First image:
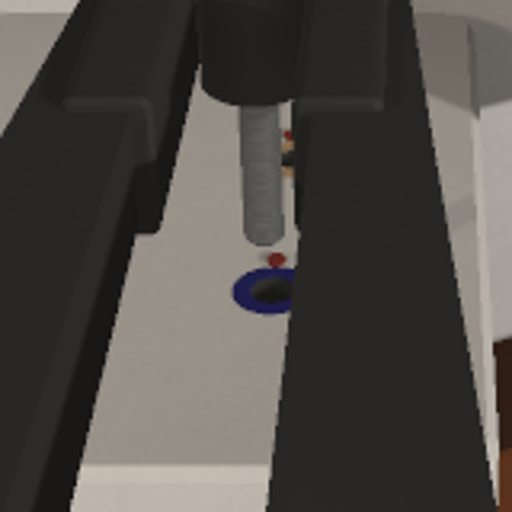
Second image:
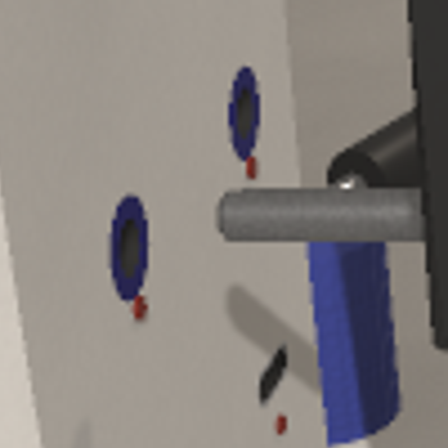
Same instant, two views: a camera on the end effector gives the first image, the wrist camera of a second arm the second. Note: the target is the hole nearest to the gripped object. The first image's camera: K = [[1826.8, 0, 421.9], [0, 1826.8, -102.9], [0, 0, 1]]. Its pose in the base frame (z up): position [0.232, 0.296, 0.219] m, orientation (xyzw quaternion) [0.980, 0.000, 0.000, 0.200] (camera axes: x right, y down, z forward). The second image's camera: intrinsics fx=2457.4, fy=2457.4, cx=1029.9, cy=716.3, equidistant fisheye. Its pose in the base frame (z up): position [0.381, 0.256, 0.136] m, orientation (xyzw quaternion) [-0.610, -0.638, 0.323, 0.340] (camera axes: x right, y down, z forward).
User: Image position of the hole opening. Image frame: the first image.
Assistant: (272, 290)
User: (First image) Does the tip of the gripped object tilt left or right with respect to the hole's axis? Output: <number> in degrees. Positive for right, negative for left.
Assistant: 0
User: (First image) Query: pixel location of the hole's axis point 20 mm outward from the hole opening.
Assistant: (266, 118)
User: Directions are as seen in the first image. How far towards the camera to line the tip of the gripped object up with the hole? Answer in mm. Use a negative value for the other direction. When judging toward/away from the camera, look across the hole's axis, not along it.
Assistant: -2.5
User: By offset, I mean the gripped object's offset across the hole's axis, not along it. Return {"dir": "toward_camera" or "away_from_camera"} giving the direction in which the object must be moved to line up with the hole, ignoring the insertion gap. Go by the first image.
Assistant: {"dir": "away_from_camera"}
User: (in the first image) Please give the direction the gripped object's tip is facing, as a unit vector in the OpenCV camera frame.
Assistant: [0.00, 0.92, 0.40]
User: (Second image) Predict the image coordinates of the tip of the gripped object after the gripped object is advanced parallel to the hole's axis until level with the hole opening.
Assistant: (127, 215)
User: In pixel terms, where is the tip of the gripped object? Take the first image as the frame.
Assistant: (264, 238)
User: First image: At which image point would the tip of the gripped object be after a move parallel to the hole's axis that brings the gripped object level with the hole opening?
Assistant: (267, 305)
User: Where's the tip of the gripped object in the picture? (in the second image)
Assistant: (222, 215)
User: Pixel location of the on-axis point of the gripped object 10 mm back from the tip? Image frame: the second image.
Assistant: (348, 215)
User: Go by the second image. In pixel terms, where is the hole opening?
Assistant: (129, 248)
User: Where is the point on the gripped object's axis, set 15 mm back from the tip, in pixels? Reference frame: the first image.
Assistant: (259, 106)
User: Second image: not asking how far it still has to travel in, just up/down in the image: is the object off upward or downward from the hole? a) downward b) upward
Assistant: b
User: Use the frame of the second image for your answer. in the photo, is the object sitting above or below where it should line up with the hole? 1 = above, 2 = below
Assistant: 1
